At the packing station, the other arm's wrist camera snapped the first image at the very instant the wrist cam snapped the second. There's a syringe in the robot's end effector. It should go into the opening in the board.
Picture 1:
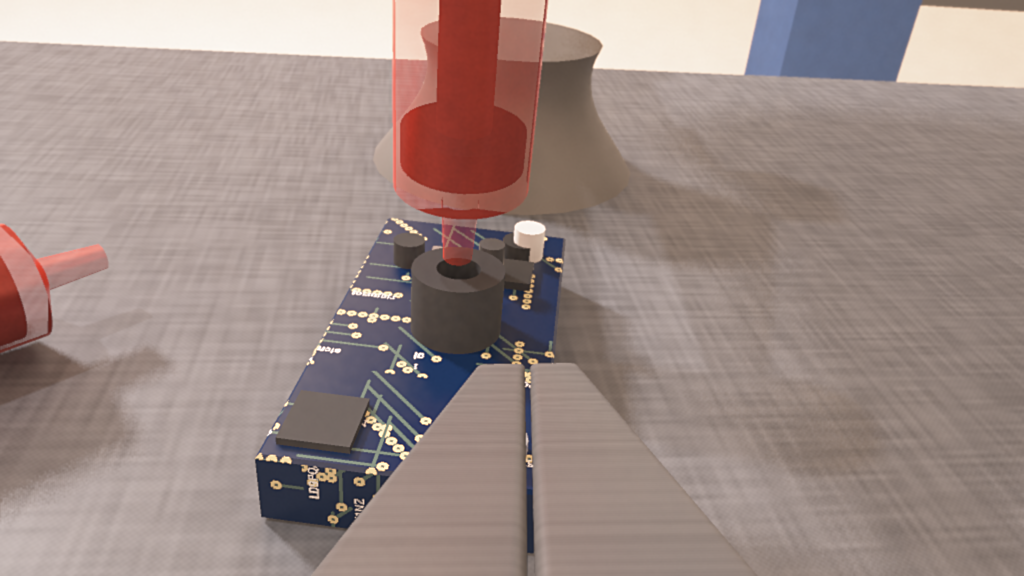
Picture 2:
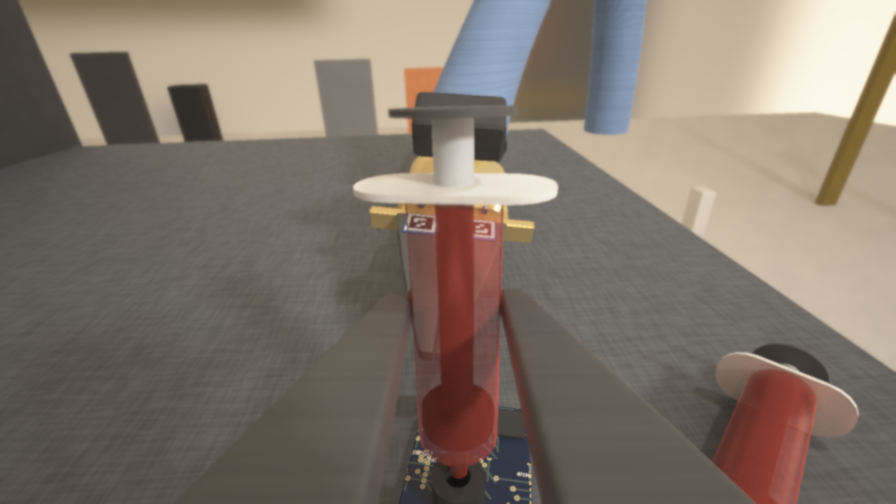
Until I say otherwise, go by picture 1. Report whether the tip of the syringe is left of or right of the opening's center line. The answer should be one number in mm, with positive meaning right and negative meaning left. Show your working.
Lower end at (457,257), opening at (458,268)
Gap along the axis ≈ 2.1 mm
Pushed straight in, it lands at (456,268)
Its miss has a component of 1.8 px left
Scale that way ≈ 5.98 px/mm
Offset = 1.8 / 5.98 = 0.3 mm
Final answer: -0.3

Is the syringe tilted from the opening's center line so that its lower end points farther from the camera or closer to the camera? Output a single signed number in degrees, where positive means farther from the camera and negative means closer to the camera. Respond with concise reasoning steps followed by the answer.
If it were straight, the syringe would be seen about 62° from end-on
It's seen about 55° from end-on
Its rear end leans 62 - 55 = 7° closer to the camera, so its lower end points farther from the camera
Final answer: 7

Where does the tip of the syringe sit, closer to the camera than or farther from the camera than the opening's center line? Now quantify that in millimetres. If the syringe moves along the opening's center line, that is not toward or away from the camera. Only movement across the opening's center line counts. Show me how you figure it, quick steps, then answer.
Picture 1: lower end at (457,257), opening at (458,268)
Picture 2: lower end at (458,470), opening at (457,475)
Let g be the gap along the axis, d the offset away from picture 1's camera, and s the offset to the right in picture 1
s ≈ -0.3 mm
In picture 1 it looks 1.9 mm out along the axis: 0.87 g + 0.48 d = 1.9
In picture 2 it looks 1.1 mm out along the axis: 0.55 g - 0.84 d + 0.02 s = 1.1
Solving: g = 2.1 mm, d = 0.1 mm
Final answer: Farther, 0.1 mm

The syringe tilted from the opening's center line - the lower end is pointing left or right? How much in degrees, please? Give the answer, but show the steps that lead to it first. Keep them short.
Lower end at (457,257)
30 mm back along its center line: (466,86)
If it were straight, that would be at (466,78)
The difference has a component of 0.1 px right
At about 6.87 px/mm, that's 0.1 / 6.87 = 0.0 mm
Its rear end leans asin(0.0 / 30) = 0° that way
Final answer: 0°
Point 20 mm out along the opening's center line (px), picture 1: (464,155)
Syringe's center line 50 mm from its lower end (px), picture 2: (456,316)
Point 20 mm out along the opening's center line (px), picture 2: (456,427)
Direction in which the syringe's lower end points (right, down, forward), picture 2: [0.02, 0.93, 0.36]
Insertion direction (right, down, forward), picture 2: [0.02, 0.89, 0.46]
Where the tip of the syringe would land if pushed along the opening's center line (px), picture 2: (458,475)
